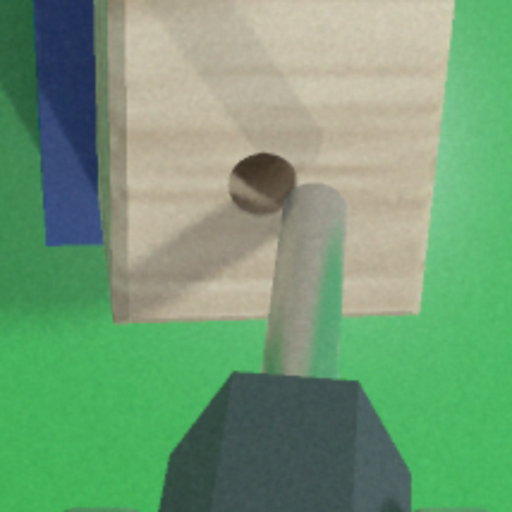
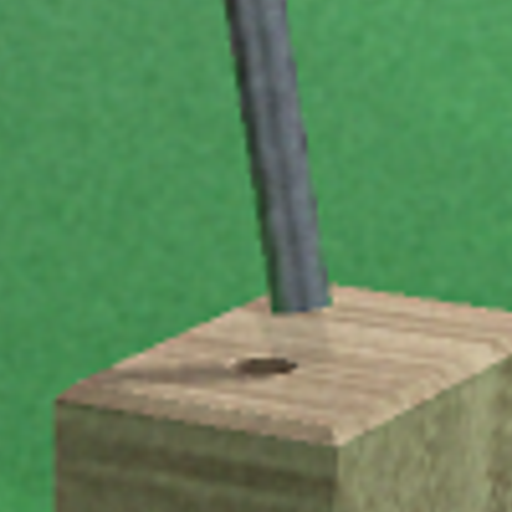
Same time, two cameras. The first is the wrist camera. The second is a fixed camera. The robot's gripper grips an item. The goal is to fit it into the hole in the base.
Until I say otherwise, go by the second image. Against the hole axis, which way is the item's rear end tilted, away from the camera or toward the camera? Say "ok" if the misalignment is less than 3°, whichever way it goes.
Away

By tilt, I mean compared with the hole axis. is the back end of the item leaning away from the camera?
yes

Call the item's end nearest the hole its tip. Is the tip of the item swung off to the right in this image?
Yes.

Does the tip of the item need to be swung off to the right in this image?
No.

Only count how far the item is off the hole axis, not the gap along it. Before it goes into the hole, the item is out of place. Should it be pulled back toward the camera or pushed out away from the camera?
Pushed out
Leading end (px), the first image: (315, 212)
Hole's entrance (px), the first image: (262, 185)
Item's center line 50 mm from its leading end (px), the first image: (288, 485)
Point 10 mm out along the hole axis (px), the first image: (274, 230)
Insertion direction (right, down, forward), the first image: [-0.20, -0.62, 0.76]
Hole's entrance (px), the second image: (262, 365)
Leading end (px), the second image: (301, 308)
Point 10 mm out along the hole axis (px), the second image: (263, 283)
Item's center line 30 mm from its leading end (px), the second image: (262, 54)
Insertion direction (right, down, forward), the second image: [-0.03, 0.98, 0.22]
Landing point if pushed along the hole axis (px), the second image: (300, 370)
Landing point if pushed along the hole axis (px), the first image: (304, 179)
